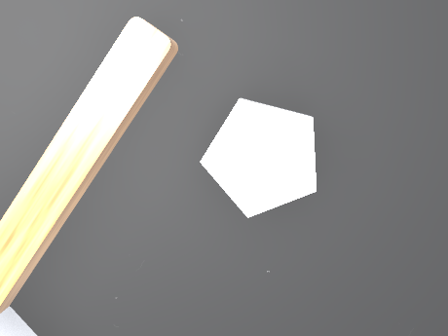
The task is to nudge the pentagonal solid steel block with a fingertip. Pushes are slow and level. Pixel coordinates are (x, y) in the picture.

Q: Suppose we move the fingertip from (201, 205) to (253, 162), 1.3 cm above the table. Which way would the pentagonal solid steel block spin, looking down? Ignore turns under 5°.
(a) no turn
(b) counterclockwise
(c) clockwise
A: a
